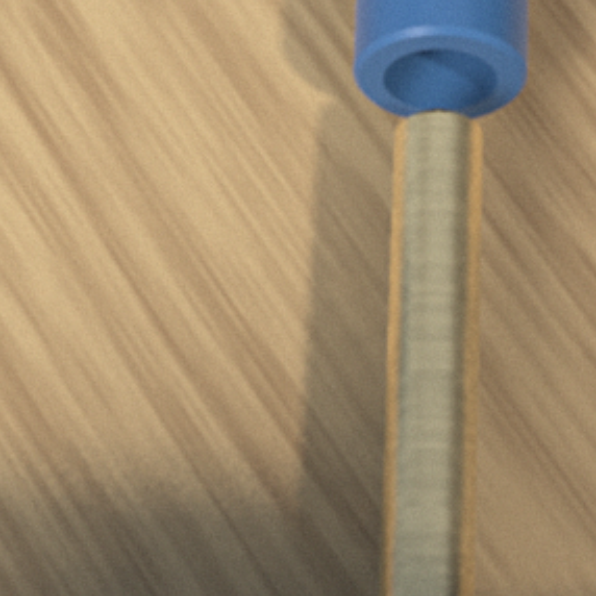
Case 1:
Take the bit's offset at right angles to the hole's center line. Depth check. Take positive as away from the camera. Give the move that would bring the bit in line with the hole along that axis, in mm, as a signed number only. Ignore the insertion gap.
+0.7
